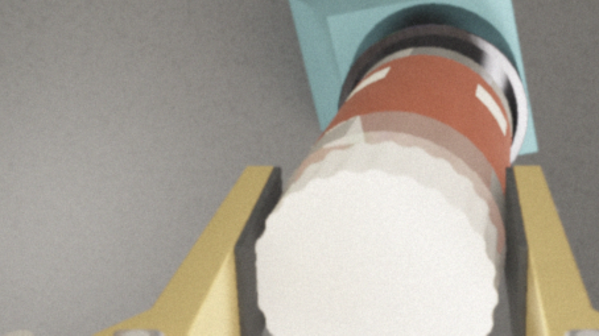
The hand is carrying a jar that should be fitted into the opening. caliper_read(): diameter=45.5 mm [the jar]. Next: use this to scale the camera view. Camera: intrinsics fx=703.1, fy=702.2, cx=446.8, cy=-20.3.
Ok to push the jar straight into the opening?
No. Tilt the jar's rear end 6 degrees right and 2 degrees to the far side, pivoting on its leading end. Then push it straight in.
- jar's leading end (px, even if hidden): (430, 124)
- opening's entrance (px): (432, 116)
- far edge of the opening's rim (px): (428, 194)
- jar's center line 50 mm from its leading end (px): (398, 213)
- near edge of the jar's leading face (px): (434, 52)
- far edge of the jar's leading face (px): (426, 192)
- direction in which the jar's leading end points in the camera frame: [0.11, -0.17, 0.98]
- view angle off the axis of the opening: 24 degrees
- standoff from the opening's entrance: 5 mm
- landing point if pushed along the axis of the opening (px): (430, 116)
